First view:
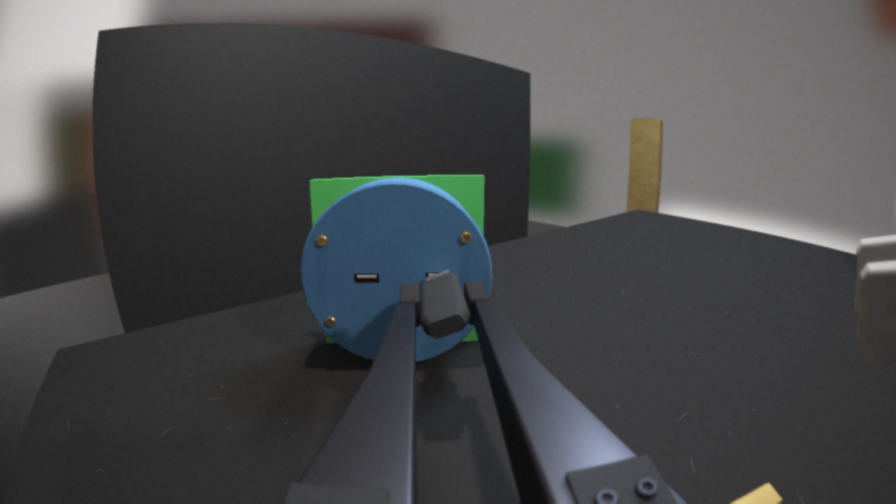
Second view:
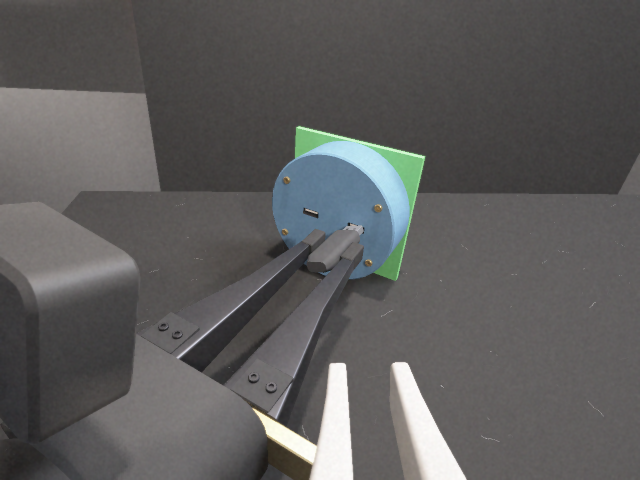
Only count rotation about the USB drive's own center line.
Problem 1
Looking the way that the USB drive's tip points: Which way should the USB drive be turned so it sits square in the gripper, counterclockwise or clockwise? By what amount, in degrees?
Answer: 20° clockwise
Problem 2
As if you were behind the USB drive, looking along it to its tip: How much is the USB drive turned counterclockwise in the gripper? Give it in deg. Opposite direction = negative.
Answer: 20
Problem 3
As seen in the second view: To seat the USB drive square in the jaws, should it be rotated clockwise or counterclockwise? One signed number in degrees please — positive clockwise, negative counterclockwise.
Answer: 20
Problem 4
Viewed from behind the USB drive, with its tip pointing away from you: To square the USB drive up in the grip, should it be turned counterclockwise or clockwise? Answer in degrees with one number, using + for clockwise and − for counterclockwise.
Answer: 20
